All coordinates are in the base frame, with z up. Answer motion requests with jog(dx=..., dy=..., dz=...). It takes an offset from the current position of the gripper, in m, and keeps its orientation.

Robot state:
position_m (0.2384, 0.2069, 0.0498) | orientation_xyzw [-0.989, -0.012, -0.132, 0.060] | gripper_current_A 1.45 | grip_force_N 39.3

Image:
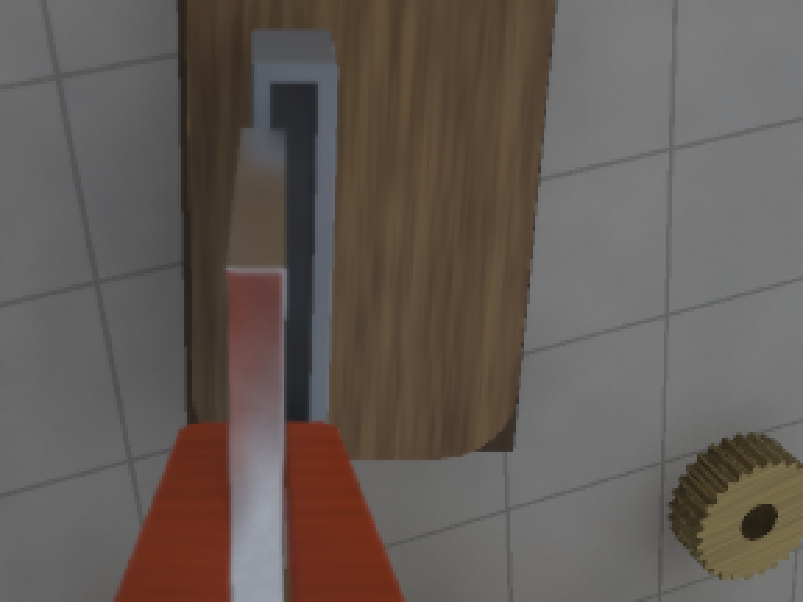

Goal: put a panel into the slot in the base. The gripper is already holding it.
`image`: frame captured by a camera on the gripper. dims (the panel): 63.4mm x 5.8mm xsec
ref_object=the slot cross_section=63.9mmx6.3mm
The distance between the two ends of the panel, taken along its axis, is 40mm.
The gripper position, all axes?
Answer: (0.2384, 0.2069, 0.0498)
